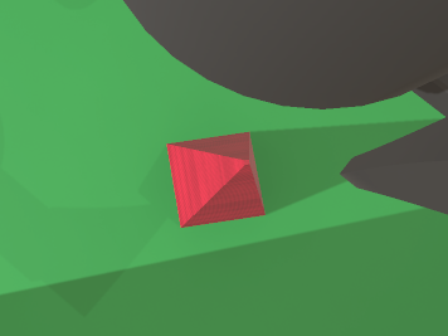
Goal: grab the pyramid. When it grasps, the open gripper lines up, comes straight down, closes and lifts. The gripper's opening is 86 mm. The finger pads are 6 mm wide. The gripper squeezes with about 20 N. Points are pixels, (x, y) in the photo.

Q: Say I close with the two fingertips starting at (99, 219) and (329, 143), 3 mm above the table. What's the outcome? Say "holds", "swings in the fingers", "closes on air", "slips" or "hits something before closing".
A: holds
